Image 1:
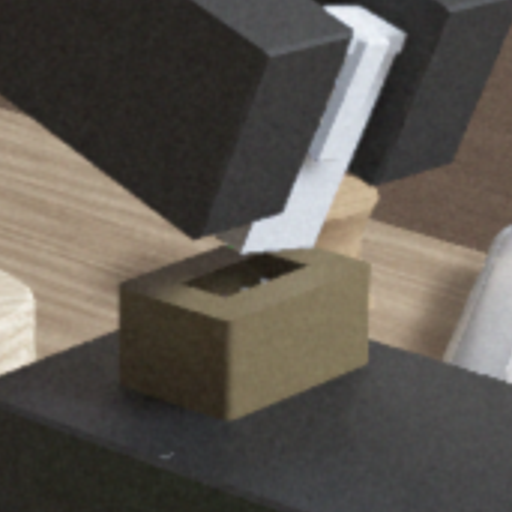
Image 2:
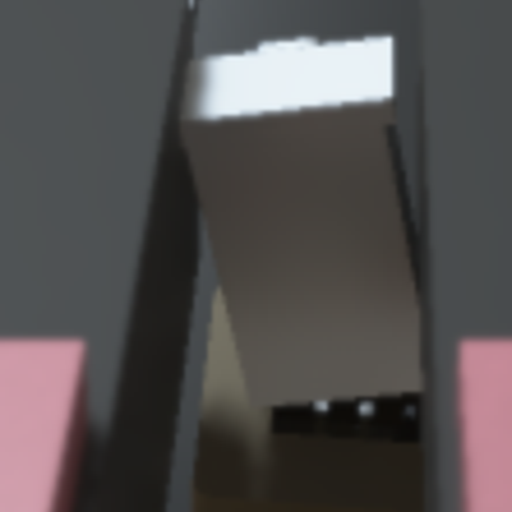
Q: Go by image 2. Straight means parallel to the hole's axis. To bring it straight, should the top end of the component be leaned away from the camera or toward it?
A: Lean it 15.4 degrees toward the camera.
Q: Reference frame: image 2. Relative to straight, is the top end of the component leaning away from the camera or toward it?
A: It leans 15.4 degrees away from the camera.
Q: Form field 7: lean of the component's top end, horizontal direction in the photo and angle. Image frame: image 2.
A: Left, 14.0°
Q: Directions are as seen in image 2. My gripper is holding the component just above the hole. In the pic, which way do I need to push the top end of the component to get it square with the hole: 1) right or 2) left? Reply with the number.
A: 1
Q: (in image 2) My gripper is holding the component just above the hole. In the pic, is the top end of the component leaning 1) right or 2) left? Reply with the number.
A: 2
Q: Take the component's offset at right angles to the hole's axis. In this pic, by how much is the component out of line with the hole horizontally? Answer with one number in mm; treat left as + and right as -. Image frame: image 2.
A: +1.7 mm
